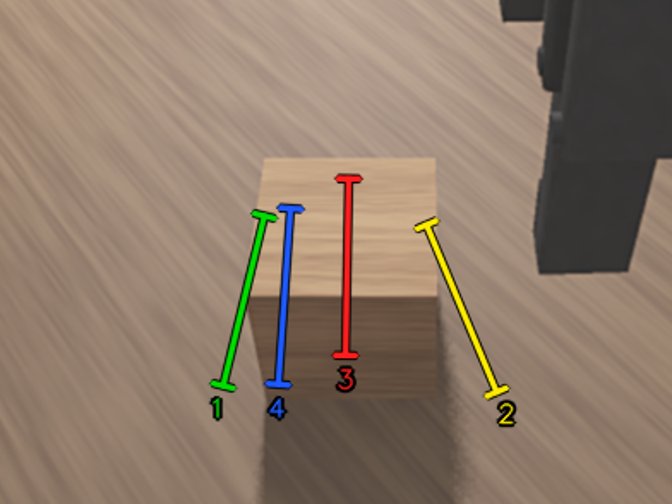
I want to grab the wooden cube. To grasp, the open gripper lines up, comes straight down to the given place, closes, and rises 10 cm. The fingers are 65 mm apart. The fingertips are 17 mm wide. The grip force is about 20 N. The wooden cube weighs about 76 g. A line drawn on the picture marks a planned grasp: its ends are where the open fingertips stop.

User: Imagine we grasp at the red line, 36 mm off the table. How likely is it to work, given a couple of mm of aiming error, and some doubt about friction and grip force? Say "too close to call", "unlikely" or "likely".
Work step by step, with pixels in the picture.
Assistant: Open fingertips: (348, 178) and (345, 355)
Way in: clear.
The fingers overlap it by 15 mm from their tips.
Width at the pads: 50 mm
Once gripped, the pads press on it head-on.
Weight: about 76 g
Center of mass: (350, 279), 1 mm horizontally from the middle of where it's gripped
The pads can hold that.
Answer: likely
